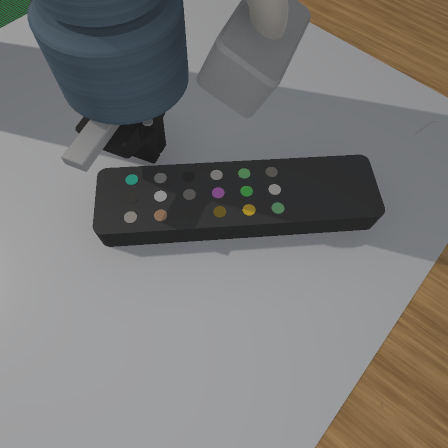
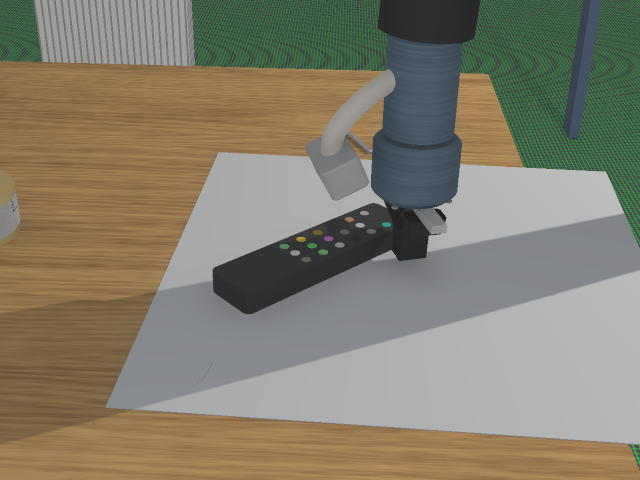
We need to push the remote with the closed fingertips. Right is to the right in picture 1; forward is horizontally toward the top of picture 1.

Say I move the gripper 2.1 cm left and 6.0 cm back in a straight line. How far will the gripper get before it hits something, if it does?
About 0.9 cm
